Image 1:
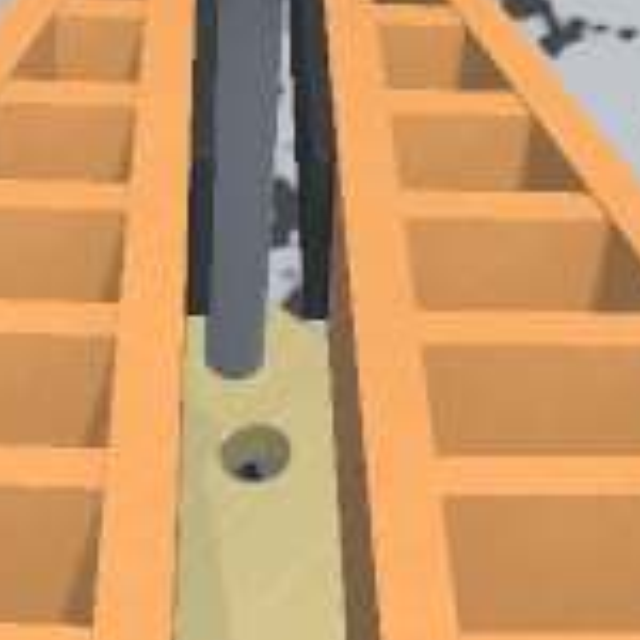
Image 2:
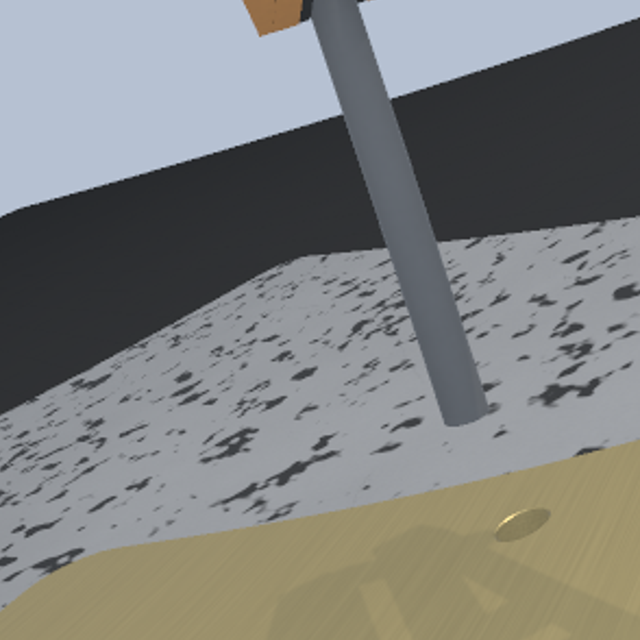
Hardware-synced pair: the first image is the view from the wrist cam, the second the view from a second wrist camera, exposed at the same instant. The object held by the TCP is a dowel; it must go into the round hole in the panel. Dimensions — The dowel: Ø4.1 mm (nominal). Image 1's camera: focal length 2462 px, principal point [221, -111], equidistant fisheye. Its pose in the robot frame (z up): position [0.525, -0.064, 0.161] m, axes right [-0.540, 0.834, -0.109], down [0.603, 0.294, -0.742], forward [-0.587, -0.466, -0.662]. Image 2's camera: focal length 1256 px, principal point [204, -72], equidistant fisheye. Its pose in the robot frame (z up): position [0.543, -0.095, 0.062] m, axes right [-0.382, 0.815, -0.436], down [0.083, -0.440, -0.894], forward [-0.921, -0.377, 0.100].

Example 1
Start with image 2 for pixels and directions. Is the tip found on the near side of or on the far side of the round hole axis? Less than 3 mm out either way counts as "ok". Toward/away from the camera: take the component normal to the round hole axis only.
ok

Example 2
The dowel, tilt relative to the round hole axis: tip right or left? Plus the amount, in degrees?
Left, 8 degrees

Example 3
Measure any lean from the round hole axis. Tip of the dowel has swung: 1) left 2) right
1

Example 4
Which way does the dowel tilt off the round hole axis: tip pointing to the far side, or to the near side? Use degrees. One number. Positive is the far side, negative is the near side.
-1

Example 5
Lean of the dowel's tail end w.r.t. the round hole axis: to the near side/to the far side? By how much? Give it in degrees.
Far side, 1 degree

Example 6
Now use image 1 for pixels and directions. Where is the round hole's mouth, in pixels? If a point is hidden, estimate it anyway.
[255, 452]

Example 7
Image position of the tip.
[234, 356]

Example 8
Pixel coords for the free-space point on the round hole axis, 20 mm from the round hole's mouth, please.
[225, 282]

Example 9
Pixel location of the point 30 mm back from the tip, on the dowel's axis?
[247, 60]

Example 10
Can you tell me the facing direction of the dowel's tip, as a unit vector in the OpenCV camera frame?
[-0.02, 0.74, 0.67]

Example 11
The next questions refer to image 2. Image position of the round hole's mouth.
[522, 524]

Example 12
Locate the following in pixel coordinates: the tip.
[466, 416]

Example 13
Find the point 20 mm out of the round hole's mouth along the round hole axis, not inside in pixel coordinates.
[431, 335]

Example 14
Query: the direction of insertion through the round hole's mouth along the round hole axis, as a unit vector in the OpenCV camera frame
[0.44, 0.89, -0.10]

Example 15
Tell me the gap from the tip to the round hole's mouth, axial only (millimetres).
11.9 mm

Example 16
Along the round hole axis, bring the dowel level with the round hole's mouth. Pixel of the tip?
[519, 526]

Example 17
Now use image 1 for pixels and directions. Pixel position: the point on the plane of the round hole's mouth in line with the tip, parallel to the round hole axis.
[251, 454]
